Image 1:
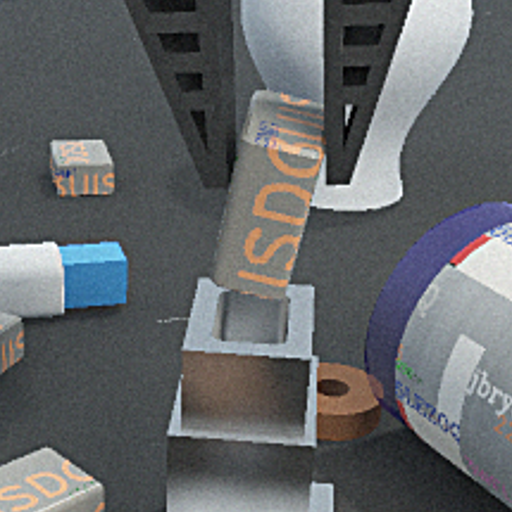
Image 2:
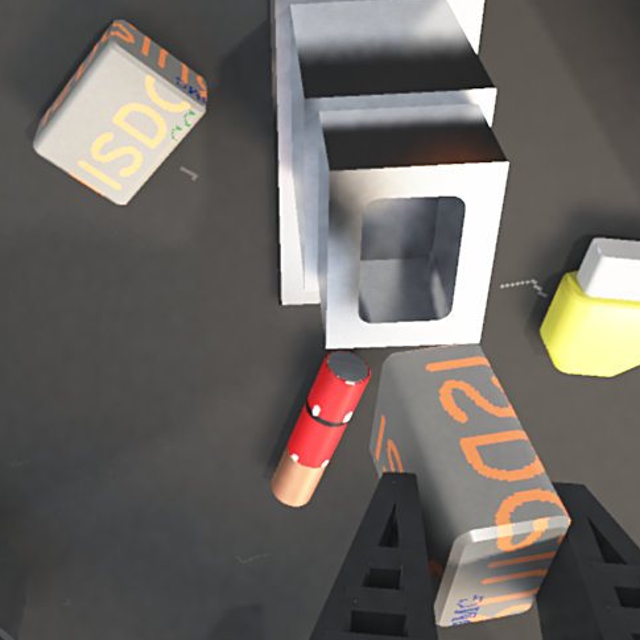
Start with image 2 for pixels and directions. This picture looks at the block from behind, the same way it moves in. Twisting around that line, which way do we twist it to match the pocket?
Counterclockwise.
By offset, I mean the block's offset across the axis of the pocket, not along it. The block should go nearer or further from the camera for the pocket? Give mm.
Nearer, 10.1 mm.
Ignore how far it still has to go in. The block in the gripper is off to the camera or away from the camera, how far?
Away from the camera, 10.1 mm.
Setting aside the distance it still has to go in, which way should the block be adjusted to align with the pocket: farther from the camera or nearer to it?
Nearer
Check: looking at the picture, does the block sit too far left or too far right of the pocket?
Too far left
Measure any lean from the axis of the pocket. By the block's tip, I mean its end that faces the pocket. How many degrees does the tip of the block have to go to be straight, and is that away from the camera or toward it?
8°, away from the camera
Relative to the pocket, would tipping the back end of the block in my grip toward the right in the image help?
No
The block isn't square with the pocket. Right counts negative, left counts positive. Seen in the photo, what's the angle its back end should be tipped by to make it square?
8°
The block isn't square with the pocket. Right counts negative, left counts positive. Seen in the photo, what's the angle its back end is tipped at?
-8°
